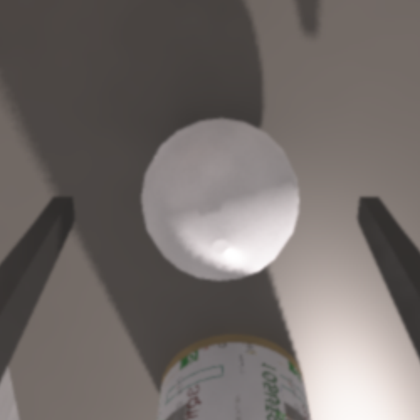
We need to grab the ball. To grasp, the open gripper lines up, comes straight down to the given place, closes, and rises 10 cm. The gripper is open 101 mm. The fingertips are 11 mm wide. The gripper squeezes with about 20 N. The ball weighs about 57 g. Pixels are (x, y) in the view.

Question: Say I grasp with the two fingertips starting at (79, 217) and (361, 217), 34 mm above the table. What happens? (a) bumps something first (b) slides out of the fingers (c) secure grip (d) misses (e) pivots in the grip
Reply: c
